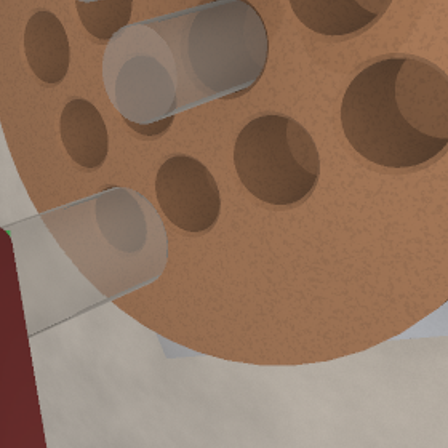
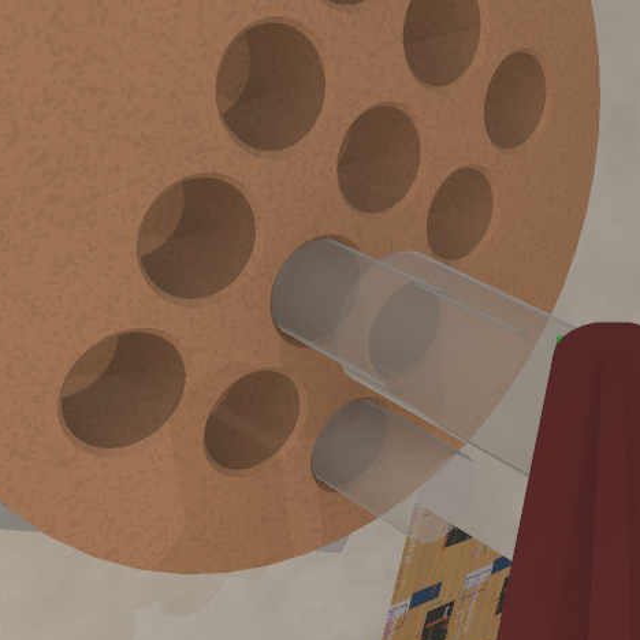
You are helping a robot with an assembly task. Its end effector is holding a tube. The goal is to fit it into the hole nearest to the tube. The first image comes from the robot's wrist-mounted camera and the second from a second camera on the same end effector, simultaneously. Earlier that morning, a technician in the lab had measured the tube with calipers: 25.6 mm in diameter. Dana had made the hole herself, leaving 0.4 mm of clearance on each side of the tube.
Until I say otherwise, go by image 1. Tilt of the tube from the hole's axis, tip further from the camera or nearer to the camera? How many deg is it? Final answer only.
1 deg further
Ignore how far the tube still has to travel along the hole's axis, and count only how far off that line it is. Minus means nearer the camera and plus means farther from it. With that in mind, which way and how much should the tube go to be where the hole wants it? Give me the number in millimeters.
-3 mm
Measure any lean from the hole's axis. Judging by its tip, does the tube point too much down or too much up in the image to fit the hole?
down
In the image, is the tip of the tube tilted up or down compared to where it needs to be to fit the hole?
down
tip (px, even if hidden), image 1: [131, 235]
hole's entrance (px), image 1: [270, 162]
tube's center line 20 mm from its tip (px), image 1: [70, 259]
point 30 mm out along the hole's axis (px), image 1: [201, 194]
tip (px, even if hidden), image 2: [387, 316]
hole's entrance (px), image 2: [205, 241]
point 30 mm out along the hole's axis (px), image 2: [298, 289]
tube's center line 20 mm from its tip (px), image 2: [471, 359]
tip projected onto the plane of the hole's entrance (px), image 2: [203, 224]
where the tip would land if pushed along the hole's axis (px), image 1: [264, 172]
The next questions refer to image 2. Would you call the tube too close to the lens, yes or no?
Yes
